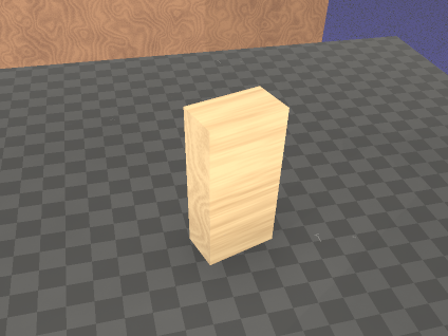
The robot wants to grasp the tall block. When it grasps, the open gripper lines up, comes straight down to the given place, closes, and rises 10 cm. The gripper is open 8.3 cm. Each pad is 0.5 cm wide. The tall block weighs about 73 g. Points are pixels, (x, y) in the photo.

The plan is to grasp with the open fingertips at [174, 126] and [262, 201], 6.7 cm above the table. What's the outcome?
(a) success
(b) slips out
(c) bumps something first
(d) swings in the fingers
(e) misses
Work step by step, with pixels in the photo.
Way in: clear.
The fingers overlap it by 2.9 cm from their tips.
Width at the pads: 2.7 cm
Once gripped, the pads press on it about 5° from head-on.
Weight: about 73 g
Center of mass: [233, 181], 1.3 cm horizontally from the middle of where it's gripped
The pads can hold that.
Answer: a
